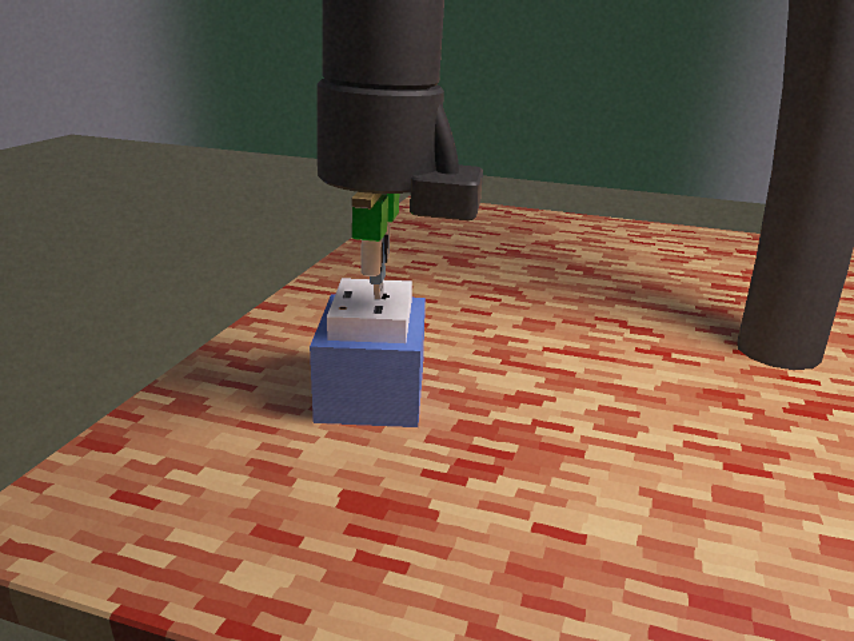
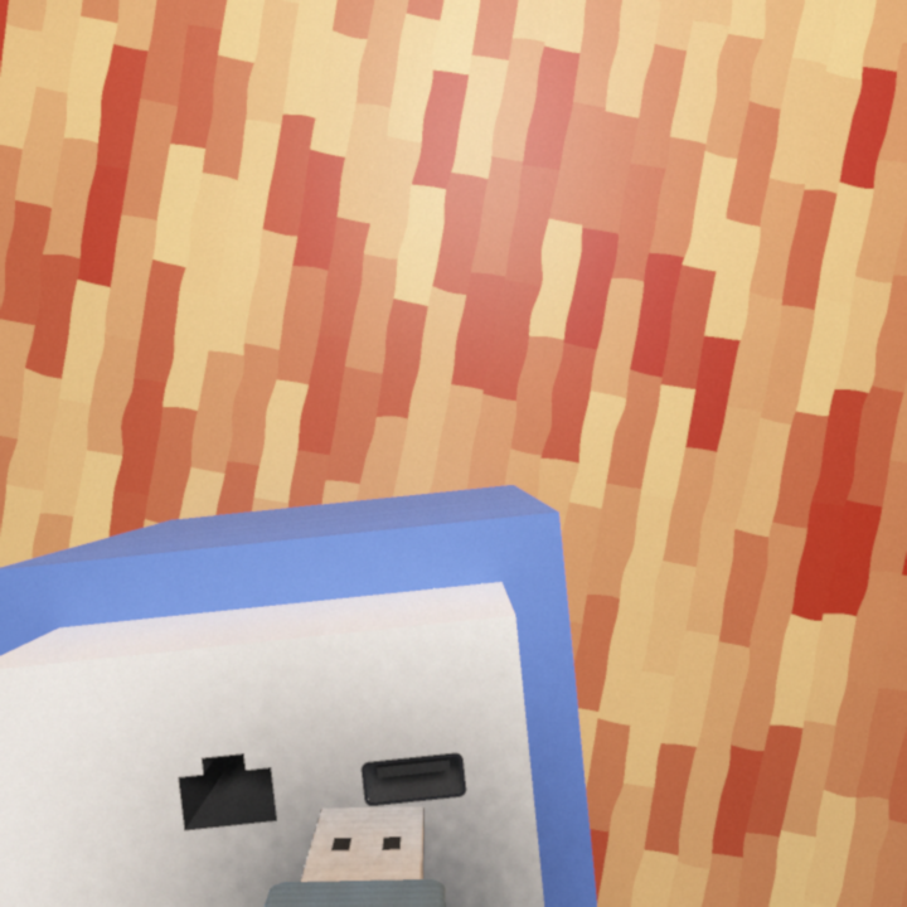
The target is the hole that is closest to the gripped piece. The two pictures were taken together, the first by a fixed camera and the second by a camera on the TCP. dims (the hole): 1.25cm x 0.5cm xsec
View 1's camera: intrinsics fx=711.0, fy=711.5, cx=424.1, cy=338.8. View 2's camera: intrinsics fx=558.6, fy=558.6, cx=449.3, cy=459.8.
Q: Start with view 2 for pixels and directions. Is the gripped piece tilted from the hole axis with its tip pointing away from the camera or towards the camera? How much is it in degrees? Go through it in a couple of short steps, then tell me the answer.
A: If it were straight, the gripped piece would be seen about 35° from end-on
It's seen about 38° from end-on
Its tail end leans 38 - 35 = 3° away from the camera, so its tip points towards the camera
=> 3° towards
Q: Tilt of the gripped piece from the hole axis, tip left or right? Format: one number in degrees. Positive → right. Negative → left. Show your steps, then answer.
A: Tip at (372, 824)
10 mm back along its center line: (361, 898)
If it were straight, that would be at (359, 893)
The difference has a component of 2.5 px right
At about 10.17 px/mm, that's 2.5 / 10.17 = 0.2 mm
Its tail end leans asin(0.2 / 10) = 1° that way, so its tip points left
=> -1
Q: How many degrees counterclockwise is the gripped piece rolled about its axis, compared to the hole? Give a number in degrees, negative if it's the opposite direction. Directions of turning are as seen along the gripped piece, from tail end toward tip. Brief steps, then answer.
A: Across its tip, its midline runs from (321, 825) to (424, 823)
Matched to the hole, that would run from (321, 829) to (424, 818)
So it's rolled about 6° clockwise
=> -6
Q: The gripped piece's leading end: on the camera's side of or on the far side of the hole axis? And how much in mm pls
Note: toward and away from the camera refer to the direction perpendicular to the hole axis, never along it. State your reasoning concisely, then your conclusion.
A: View 2: tip at (372, 824), hole at (413, 779)
View 1: tip at (379, 296), hole at (378, 309)
Let g be the gap along the axis, d the offset away from view 2's camera, and s the offset to the right in view 2
s ≈ -4.2 mm
In view 2 it looks 4.8 mm out along the axis: 0.52 g + 0.85 d + 0.04 s = 4.8
In view 1 it looks 9.2 mm out along the axis: 0.92 g + 0.13 d - 0.38 s = 9.2
Solving: g = 8.1 mm, d = 0.9 mm
=> 0.9 mm to the far side
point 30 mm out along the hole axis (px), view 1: (378, 268)
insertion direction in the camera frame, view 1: [-0.03, 0.90, 0.44]
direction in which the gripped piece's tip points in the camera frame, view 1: [0.03, 0.90, 0.44]
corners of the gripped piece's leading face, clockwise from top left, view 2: (320, 806), (424, 805), (424, 841), (321, 843)
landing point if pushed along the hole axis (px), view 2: (380, 781)
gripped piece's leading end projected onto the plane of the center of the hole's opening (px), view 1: (379, 307)
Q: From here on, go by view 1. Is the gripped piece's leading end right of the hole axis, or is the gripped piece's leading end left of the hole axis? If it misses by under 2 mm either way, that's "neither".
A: neither
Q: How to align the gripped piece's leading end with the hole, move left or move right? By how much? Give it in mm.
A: 0.5 mm left
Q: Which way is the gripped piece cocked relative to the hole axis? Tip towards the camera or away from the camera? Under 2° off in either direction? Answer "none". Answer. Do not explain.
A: none
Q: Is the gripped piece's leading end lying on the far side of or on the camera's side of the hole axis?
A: far side
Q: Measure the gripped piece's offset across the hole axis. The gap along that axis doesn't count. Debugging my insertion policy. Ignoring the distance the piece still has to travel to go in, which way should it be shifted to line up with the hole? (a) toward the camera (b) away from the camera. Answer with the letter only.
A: a
